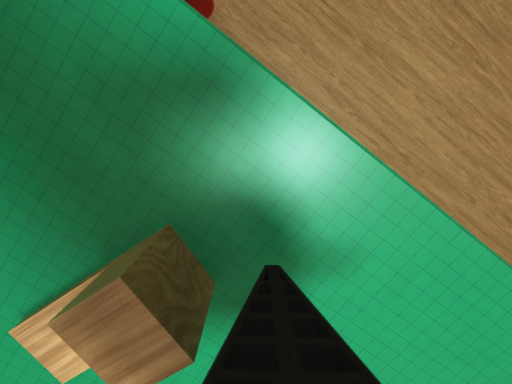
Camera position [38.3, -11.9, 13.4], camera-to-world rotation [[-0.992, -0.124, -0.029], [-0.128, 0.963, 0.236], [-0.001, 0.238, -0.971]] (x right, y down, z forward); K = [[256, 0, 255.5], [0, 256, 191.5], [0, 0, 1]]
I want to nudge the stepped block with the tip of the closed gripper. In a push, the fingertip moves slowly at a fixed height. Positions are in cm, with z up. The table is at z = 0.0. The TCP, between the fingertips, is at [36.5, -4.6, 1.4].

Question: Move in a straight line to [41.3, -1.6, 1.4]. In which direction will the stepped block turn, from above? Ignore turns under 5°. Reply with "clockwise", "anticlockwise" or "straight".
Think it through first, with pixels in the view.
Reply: The push goes from [271, 275] to [176, 314].
In the view, it goes mostly left.
The center of mass is at [127, 307]. Projected to the push's height, it's at [132, 300].
The push's line passes below the center of mass.
Pushing left, below the center of mass, turns it clockwise.
Answer: clockwise
